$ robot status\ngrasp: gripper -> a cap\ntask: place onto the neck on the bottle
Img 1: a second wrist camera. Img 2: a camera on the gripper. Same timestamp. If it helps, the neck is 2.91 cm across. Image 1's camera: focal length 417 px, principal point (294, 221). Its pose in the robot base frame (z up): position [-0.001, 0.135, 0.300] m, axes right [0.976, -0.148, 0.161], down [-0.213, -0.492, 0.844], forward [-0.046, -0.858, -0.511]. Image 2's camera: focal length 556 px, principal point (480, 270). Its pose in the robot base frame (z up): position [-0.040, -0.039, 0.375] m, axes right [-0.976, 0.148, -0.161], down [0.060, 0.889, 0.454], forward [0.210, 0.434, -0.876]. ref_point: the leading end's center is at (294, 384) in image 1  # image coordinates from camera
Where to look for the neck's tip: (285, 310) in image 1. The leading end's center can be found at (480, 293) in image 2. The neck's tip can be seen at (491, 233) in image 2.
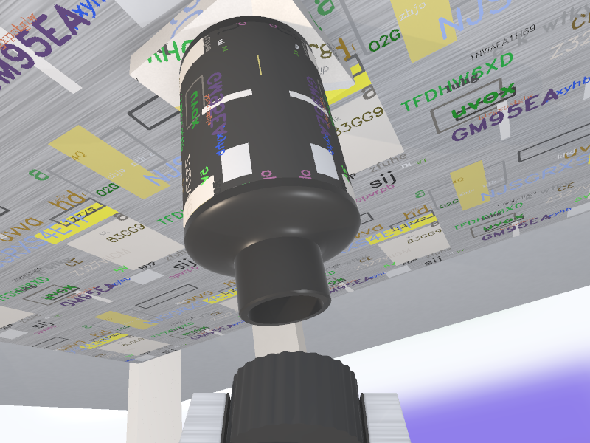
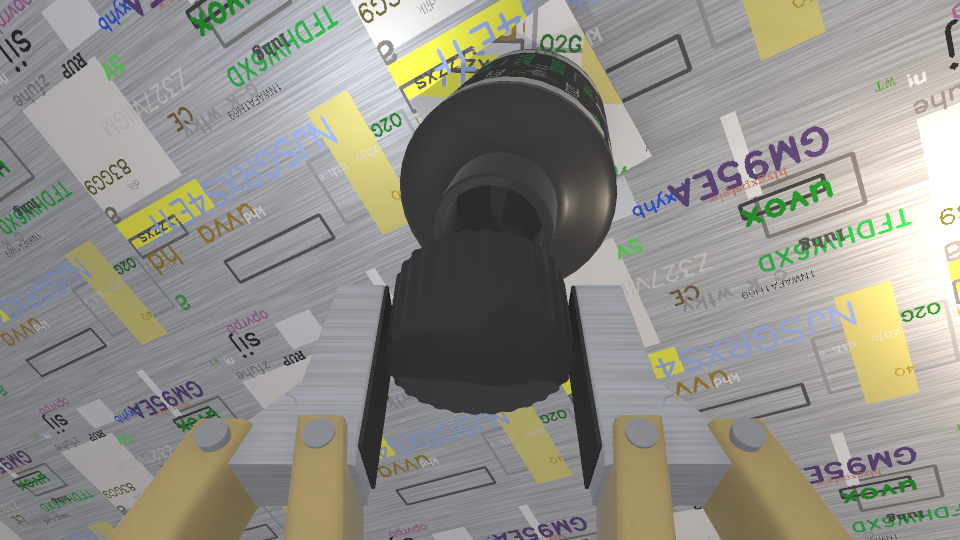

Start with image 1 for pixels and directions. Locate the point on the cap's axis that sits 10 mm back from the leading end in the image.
(294, 421)
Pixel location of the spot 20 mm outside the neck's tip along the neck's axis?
(296, 377)
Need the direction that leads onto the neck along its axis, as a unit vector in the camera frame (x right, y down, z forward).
[-0.16, -0.84, 0.51]
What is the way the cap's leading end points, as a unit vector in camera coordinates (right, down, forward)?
[0.00, -0.67, 0.75]
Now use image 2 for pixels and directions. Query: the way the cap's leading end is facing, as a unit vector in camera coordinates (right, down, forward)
[0.00, -0.70, 0.71]
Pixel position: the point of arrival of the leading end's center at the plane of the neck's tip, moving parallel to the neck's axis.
(495, 247)
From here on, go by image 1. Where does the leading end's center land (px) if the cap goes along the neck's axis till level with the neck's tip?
(283, 307)
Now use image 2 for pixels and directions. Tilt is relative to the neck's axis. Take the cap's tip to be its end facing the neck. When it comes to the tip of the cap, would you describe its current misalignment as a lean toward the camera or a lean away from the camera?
Toward
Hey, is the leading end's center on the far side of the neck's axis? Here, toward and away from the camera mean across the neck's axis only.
Yes
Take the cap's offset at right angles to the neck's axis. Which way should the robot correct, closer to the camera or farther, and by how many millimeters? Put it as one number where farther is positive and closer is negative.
-3.0 mm
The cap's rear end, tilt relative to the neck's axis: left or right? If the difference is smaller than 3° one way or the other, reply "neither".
Right
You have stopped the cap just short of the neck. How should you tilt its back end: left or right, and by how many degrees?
Left, 13°
